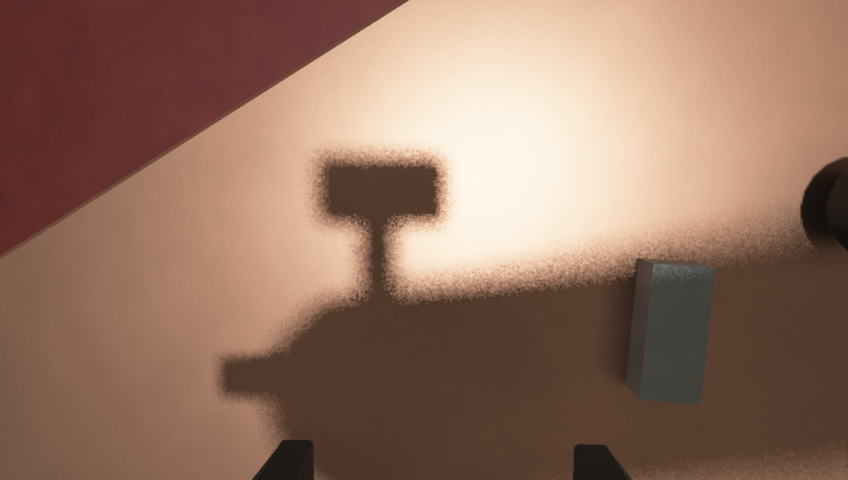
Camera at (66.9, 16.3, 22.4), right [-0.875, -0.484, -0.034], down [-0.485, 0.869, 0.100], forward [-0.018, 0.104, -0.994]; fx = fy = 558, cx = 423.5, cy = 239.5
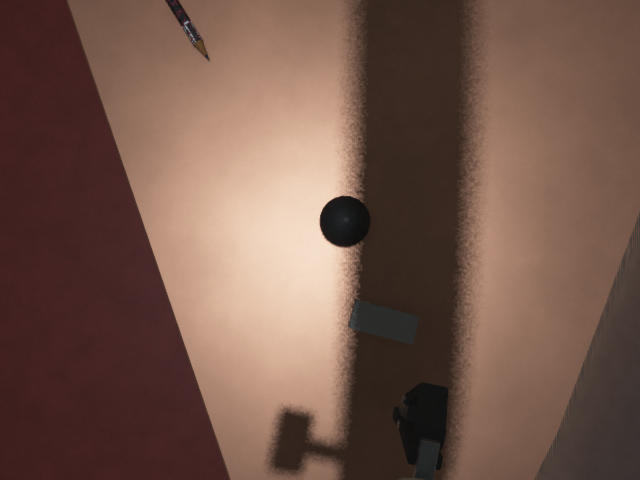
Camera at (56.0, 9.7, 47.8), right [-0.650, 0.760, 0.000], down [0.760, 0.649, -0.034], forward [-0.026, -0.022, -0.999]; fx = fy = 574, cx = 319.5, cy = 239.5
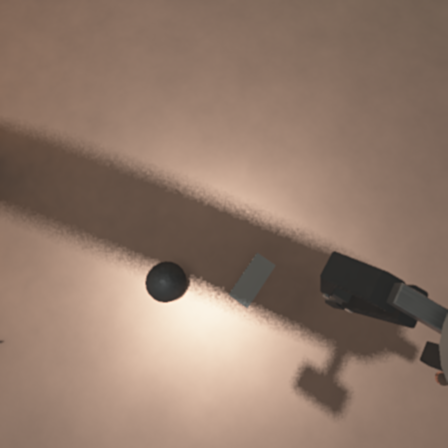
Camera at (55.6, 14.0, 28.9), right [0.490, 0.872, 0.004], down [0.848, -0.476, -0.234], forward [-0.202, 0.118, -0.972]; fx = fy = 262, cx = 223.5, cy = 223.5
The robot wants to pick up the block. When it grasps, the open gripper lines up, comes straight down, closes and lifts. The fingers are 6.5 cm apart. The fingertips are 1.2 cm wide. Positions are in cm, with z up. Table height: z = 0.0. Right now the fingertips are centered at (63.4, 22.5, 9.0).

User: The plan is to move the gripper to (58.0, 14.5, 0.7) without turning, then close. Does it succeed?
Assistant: Yes.
